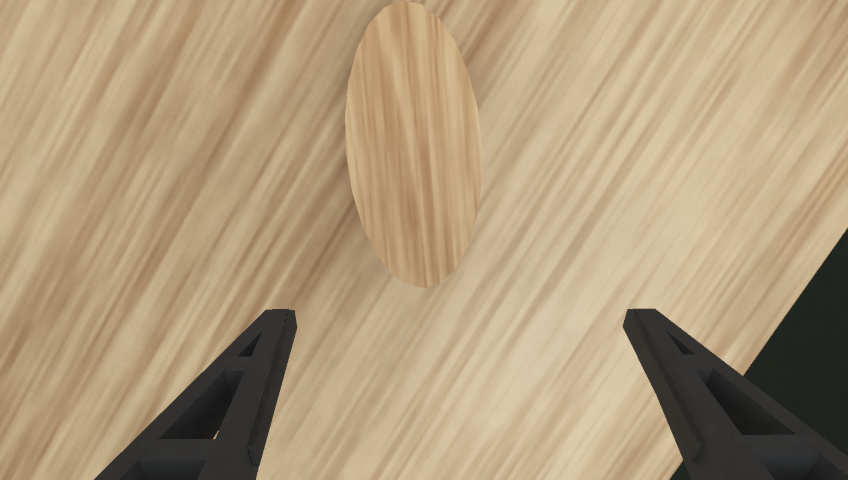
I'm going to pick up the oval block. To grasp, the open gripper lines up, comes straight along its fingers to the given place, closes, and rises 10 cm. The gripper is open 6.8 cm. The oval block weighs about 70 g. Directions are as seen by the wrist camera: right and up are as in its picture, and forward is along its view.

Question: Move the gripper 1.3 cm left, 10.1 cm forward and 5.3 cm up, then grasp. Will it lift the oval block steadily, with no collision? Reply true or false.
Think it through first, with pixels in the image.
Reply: Open fingertips: (324, 146) and (495, 146)
Their height above the table: 1.0 cm
Way in: clear.
The fingers overlap it by 2.3 cm from their tips.
Width at the pads: 4.8 cm
Once gripped, the pads press on it head-on.
Weight: about 70 g
Center of mass: (414, 151)
The pads can hold that.
Answer: true

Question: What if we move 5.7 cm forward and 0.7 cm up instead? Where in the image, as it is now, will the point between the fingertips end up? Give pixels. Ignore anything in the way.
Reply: (448, 268)

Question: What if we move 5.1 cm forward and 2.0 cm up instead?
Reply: (449, 228)

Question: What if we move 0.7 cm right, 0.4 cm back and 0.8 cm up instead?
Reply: (498, 282)

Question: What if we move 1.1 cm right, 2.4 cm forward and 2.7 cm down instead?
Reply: (497, 411)

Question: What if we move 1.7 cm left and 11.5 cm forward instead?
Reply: (402, 277)

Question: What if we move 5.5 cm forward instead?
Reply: (448, 291)
